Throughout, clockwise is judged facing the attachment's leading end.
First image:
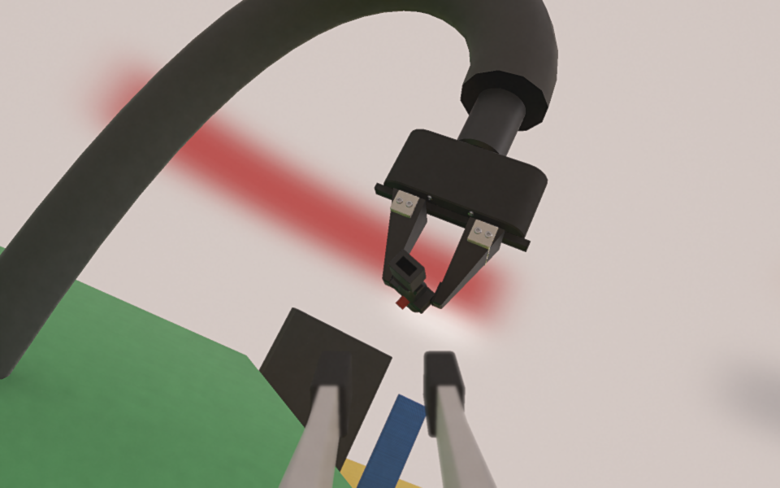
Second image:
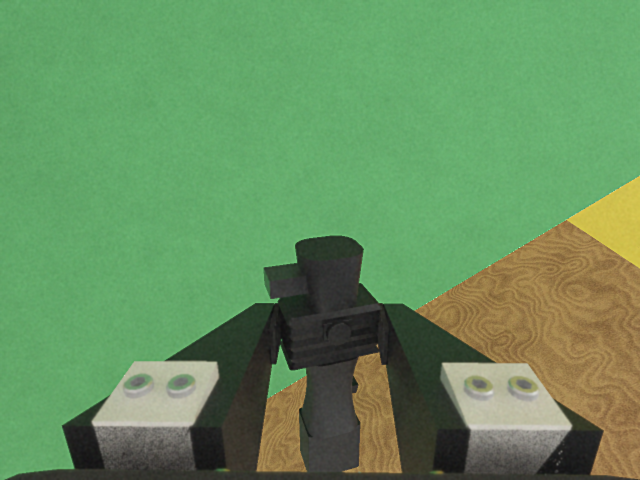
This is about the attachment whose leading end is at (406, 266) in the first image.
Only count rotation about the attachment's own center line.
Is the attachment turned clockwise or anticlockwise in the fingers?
Clockwise

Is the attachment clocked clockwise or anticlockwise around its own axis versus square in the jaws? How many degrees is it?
Clockwise, 19°
